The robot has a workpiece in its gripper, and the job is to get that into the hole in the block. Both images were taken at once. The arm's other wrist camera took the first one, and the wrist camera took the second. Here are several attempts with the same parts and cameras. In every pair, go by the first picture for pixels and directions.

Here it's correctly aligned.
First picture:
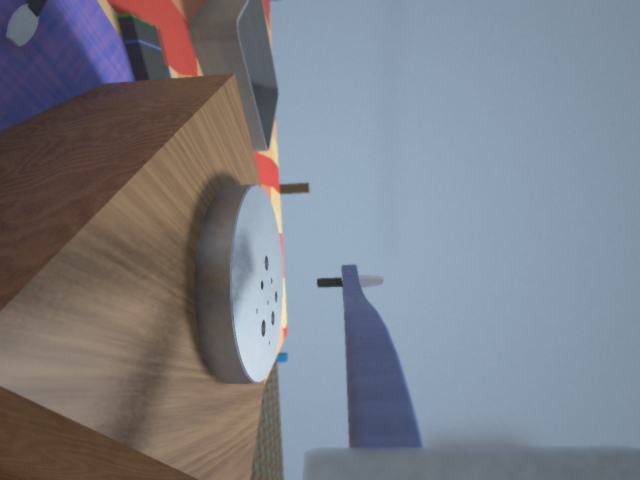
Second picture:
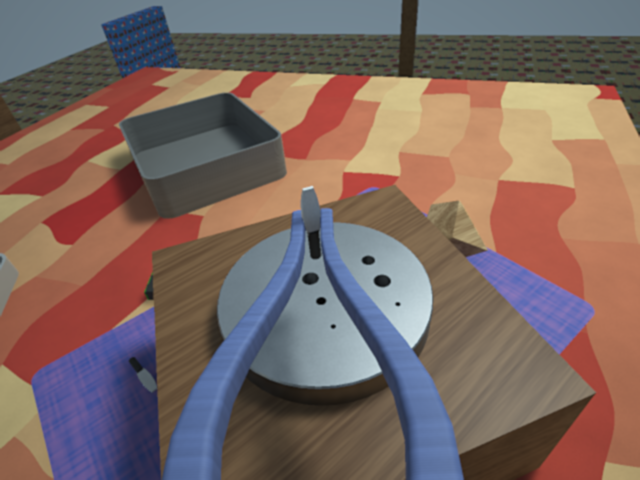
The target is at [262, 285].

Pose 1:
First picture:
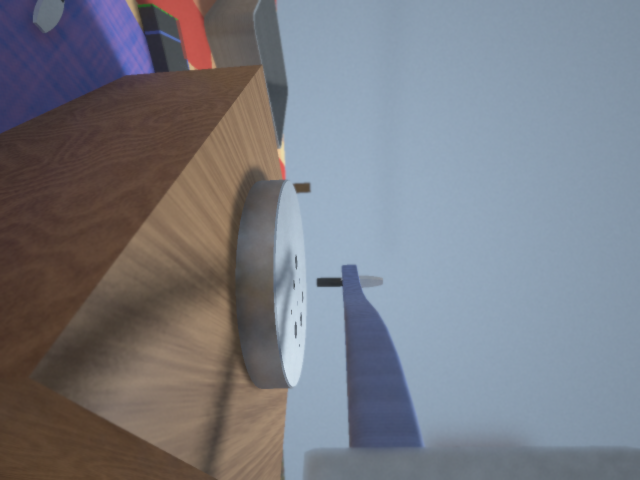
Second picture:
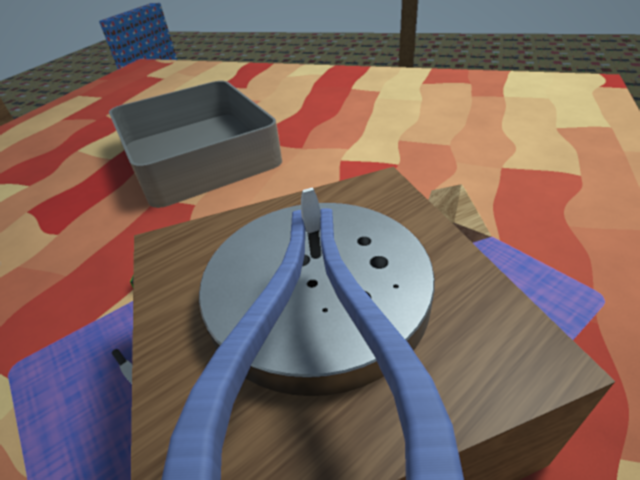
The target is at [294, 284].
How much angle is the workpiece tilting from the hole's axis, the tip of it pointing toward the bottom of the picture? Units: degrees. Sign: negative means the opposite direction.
-1.2
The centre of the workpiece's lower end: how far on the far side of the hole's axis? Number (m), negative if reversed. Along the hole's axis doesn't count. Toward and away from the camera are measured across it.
0.006
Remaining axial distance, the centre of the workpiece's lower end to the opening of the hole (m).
0.011 m

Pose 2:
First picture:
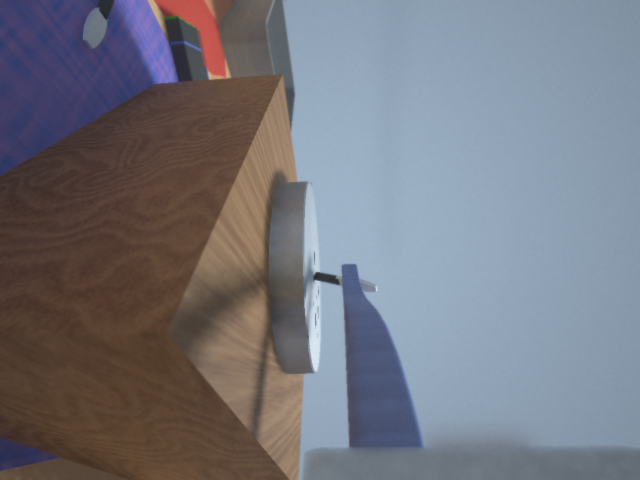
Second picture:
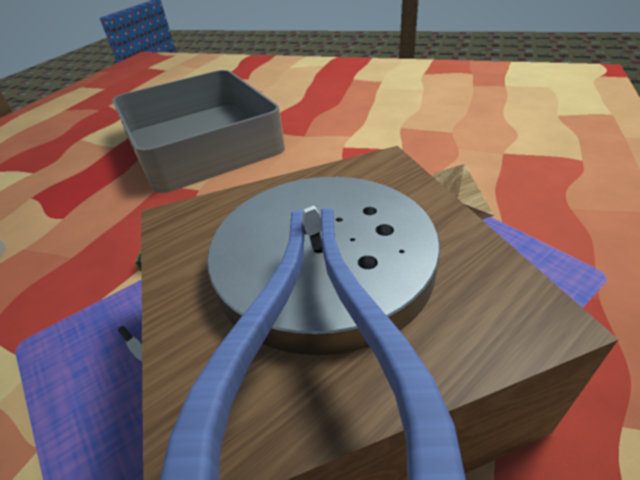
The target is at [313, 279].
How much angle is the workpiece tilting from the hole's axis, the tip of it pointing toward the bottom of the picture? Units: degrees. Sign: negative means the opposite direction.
-12.5
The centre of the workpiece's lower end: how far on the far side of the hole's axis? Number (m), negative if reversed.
0.001
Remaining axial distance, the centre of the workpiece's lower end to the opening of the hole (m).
0.001 m

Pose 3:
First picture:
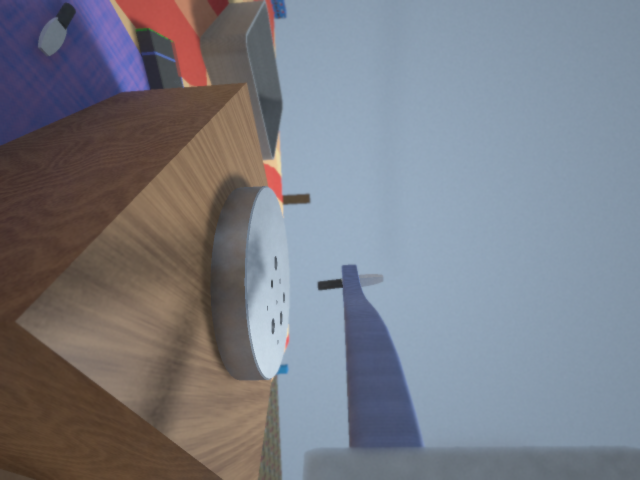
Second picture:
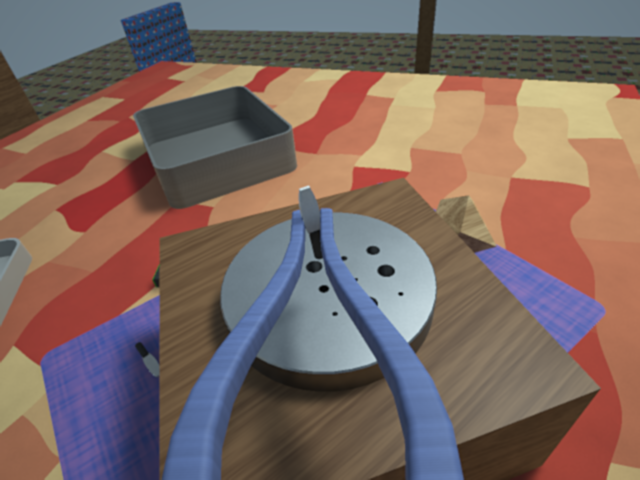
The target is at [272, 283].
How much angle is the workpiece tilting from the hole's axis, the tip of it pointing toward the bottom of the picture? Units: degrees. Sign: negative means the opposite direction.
4.7
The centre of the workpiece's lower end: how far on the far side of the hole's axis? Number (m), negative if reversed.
-0.003
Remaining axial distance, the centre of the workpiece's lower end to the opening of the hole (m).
0.024 m
